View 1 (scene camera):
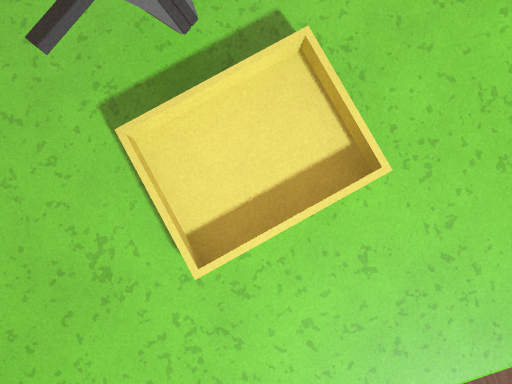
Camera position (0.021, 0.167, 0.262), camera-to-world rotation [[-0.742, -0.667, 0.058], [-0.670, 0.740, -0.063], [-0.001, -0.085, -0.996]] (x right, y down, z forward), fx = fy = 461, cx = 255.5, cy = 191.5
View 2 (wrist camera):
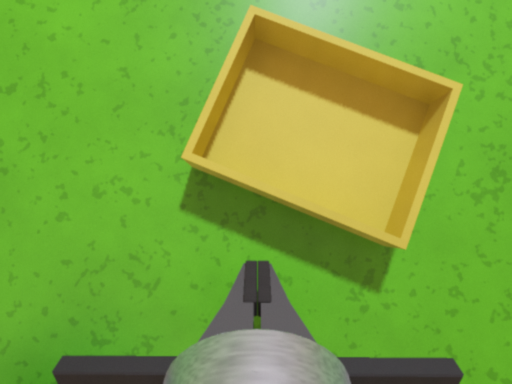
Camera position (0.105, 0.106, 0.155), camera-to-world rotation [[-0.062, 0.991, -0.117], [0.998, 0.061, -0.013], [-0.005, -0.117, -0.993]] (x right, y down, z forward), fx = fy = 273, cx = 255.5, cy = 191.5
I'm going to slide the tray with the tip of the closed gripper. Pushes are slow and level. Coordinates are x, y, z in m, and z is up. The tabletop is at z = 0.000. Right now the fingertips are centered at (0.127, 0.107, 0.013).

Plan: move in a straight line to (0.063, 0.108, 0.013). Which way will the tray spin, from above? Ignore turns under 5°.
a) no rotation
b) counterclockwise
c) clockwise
c

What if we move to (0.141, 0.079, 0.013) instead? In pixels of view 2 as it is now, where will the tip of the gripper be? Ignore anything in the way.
(200, 293)

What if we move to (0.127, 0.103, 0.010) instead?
(250, 265)
